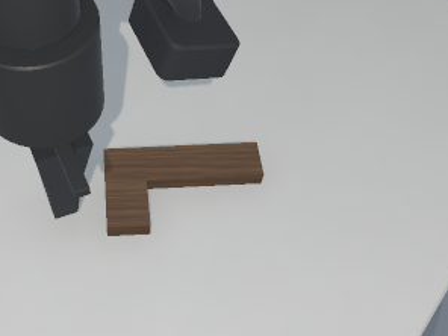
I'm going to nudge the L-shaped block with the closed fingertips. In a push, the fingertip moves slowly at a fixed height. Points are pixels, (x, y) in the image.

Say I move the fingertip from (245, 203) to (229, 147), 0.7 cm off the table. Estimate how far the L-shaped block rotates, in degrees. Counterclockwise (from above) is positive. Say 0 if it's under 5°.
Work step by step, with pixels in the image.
In the image, it goes mostly up.
The center of mass is at (169, 176).
The push's line passes right of the center of mass.
Pushing up, right of the center of mass, turns it counterclockwise.
Answer: 26
